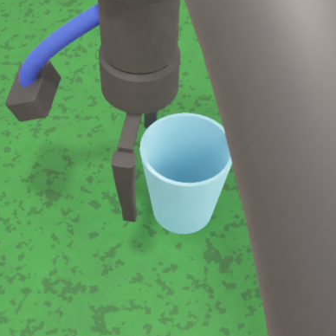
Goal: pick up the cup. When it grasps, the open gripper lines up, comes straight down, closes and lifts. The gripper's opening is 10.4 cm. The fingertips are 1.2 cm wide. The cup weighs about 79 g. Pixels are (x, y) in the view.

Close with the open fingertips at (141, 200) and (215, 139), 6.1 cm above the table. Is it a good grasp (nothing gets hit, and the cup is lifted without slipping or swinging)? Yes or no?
Yes
